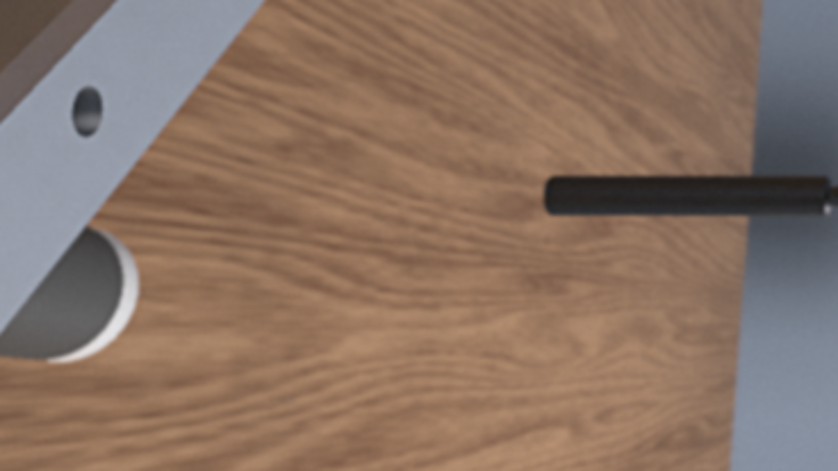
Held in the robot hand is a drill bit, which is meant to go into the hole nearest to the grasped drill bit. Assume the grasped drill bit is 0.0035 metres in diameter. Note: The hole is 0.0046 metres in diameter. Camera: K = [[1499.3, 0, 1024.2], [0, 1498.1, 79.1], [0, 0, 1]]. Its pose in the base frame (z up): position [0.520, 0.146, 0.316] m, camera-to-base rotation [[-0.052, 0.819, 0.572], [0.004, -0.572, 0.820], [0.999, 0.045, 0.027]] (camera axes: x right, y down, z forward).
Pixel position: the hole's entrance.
(87,111)
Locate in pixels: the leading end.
(547,195)
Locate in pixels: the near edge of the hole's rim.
(72,110)
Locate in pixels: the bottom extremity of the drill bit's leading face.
(547,215)
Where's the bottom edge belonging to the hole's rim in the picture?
(85,137)
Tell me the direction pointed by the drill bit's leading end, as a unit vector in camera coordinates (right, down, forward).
[-1.00, 0.00, 0.00]
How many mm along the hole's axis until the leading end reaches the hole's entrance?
41.2 mm
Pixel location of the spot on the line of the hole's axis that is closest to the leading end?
(557,132)
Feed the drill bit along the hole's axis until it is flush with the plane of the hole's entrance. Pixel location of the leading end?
(69,175)
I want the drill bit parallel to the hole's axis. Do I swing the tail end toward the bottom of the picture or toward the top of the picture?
Down
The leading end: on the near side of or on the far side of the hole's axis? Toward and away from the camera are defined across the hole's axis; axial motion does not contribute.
Near side
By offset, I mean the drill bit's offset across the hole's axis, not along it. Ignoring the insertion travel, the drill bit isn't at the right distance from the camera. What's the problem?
It's too close to the camera.
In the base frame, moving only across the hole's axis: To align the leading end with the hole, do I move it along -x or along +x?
-x
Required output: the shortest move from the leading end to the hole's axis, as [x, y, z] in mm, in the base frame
[-3.3, 5.0, 0.0]
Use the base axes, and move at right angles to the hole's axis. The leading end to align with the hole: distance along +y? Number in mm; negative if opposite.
+5.0
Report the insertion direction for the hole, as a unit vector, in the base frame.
[0.00, 0.00, -1.00]
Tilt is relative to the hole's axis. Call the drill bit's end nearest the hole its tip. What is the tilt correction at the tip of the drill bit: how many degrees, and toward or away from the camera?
2° toward the camera
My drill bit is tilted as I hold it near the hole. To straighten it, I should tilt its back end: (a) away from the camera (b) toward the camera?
a
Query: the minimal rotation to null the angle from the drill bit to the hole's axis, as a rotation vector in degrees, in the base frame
[0, 3, 0]
